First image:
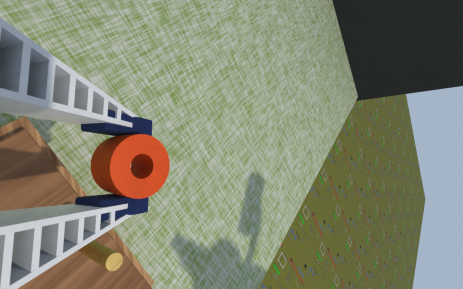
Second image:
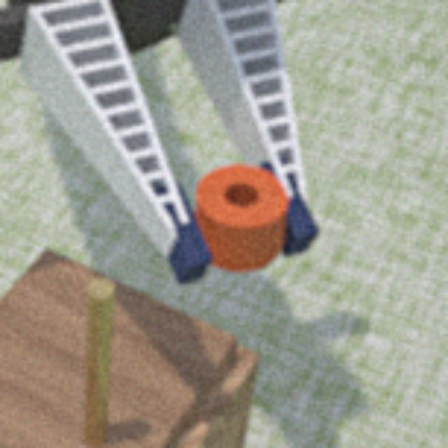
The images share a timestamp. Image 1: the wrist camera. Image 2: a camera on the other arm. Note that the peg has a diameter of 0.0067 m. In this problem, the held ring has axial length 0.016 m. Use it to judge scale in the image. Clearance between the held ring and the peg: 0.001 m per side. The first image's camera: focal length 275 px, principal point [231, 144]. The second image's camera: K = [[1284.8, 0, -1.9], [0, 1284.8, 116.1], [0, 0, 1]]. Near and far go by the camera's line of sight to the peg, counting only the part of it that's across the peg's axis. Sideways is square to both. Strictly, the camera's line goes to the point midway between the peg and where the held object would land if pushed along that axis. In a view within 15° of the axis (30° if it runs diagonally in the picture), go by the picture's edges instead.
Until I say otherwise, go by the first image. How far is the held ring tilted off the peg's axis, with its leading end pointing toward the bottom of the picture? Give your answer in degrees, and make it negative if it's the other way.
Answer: -1.4
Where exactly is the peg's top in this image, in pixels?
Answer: [114, 261]
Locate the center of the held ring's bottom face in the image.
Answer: [120, 164]
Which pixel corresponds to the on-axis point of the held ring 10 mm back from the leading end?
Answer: [133, 165]
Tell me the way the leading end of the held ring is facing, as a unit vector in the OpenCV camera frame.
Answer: [-0.73, 0.01, 0.68]
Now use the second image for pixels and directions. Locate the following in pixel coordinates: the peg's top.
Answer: [101, 288]
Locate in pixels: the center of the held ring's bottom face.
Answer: [237, 241]
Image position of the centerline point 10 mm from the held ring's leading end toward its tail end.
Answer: [240, 213]
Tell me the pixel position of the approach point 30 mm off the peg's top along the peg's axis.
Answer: [105, 200]
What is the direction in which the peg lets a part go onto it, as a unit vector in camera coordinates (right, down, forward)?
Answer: [0.02, 0.77, 0.64]
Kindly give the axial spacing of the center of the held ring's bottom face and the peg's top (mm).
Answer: 2.8 mm
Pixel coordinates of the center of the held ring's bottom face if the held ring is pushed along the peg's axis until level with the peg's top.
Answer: [236, 249]
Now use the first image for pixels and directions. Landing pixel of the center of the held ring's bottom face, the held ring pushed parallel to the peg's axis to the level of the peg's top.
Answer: [117, 164]
